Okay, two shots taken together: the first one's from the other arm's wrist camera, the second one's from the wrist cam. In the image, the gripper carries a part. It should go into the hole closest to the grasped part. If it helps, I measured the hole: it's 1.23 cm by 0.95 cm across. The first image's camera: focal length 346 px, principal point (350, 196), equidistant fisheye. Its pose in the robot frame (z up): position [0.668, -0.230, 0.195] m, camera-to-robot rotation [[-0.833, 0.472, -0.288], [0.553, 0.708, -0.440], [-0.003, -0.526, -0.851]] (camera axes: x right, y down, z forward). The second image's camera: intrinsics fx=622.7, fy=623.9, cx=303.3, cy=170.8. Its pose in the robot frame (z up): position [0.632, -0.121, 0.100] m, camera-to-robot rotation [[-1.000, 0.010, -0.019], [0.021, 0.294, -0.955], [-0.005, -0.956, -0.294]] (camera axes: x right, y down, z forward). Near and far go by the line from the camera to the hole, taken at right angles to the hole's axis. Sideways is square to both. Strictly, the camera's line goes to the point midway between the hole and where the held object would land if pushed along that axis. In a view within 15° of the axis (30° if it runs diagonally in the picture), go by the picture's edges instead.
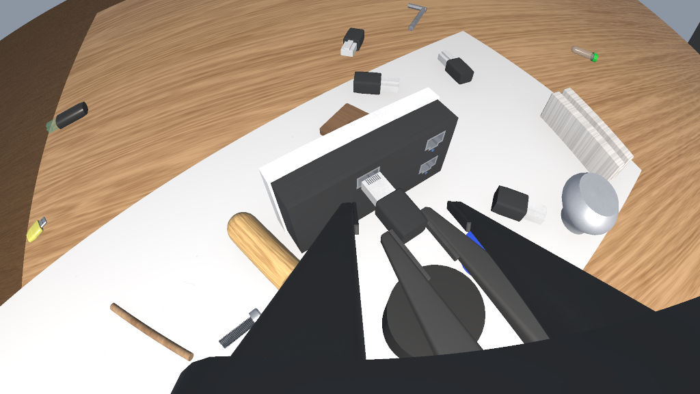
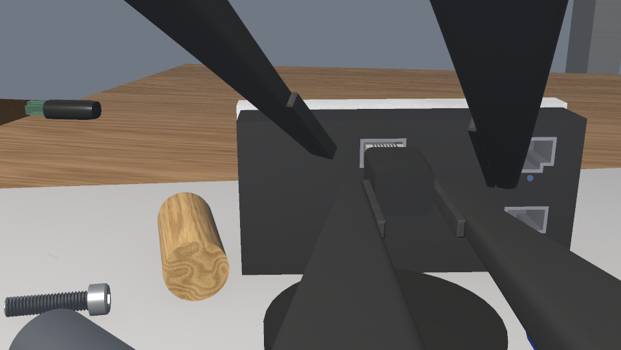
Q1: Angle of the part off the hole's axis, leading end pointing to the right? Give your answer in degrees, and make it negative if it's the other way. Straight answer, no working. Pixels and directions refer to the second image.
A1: 0
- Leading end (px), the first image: (370, 180)
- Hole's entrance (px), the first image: (368, 177)
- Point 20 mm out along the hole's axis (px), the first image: (391, 205)
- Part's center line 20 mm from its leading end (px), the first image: (393, 207)
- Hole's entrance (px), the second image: (382, 153)
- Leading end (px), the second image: (383, 154)
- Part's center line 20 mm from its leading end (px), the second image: (393, 173)
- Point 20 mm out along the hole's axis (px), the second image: (392, 172)
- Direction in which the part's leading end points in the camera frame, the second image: [-0.02, -0.29, 0.96]
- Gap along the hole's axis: 2 mm
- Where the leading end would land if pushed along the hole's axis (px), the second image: (382, 152)
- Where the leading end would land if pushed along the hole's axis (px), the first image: (368, 177)
